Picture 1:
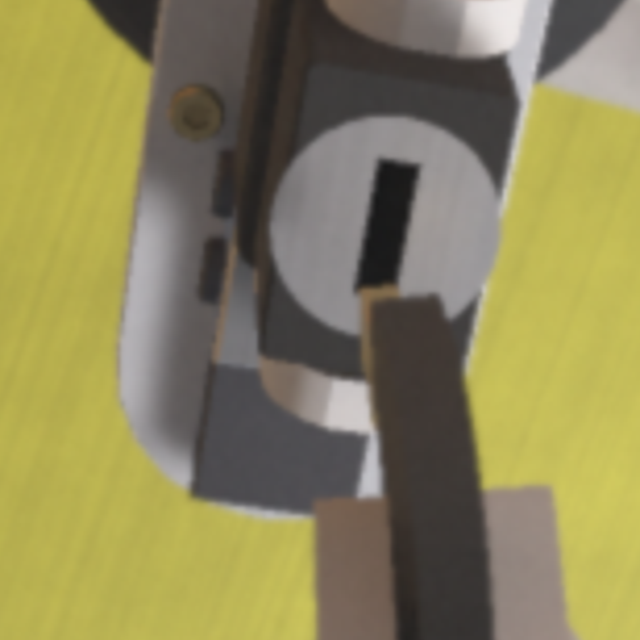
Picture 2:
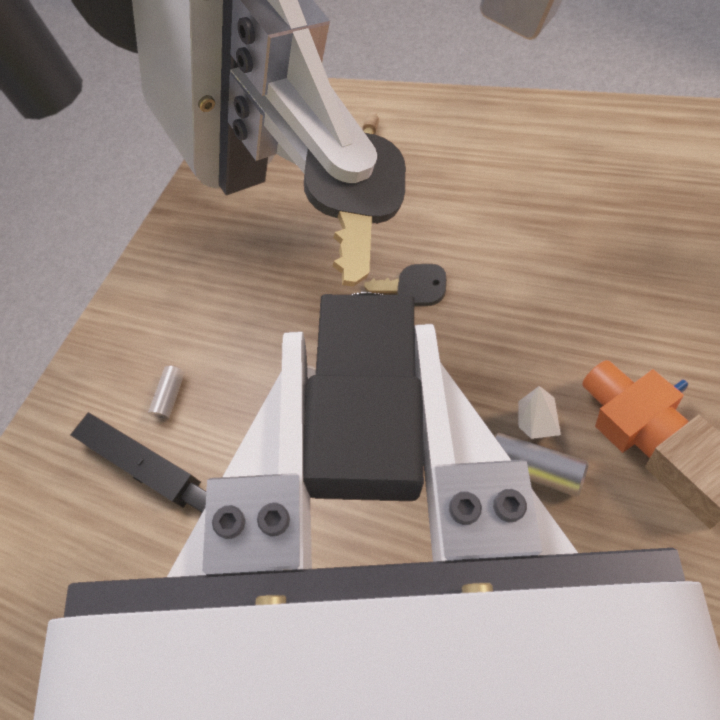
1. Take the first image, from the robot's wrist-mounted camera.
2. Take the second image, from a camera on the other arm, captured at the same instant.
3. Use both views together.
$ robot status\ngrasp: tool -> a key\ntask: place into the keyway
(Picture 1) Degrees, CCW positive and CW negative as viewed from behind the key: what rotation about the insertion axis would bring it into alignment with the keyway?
-14.2°
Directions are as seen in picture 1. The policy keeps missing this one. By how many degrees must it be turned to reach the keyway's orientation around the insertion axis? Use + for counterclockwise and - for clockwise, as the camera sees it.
-14.2°
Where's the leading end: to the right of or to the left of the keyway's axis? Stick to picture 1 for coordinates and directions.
Left
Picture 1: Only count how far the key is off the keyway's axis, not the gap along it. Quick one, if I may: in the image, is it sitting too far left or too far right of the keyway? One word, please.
left
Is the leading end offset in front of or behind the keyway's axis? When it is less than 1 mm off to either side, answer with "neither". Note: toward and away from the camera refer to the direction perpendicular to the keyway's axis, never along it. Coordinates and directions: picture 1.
Behind
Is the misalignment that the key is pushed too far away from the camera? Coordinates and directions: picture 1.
Yes
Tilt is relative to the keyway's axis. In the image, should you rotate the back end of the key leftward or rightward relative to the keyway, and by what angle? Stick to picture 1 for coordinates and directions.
Leftward, 2.4°
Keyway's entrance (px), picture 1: [386, 229]
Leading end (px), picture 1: [379, 337]
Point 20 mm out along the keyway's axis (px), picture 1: [403, 351]
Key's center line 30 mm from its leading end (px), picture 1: [430, 553]
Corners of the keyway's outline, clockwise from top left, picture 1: [377, 156], [421, 163], [395, 301], [352, 294]
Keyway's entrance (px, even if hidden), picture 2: [367, 309]
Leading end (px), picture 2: [348, 283]
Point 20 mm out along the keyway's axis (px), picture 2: [370, 237]
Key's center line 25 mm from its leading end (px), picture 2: [354, 195]
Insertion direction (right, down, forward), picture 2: [-0.03, 0.91, -0.42]
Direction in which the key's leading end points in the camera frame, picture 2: [-0.05, 0.92, -0.38]
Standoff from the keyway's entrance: 6.9 mm
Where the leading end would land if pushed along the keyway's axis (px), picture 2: [347, 309]
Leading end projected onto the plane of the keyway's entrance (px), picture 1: [374, 296]
